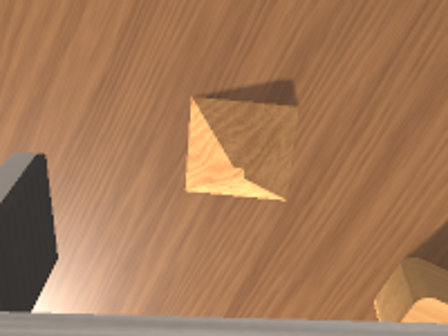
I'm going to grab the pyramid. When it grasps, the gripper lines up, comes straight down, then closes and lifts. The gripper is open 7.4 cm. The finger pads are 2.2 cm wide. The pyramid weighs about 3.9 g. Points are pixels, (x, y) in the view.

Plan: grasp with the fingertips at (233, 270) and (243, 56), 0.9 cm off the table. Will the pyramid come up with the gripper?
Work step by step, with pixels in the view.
Way in: clear.
The fingers overlap it by 0.6 cm from their tips.
They meet a corner or a slope.
That's too steep for friction to hold.
Answer: No
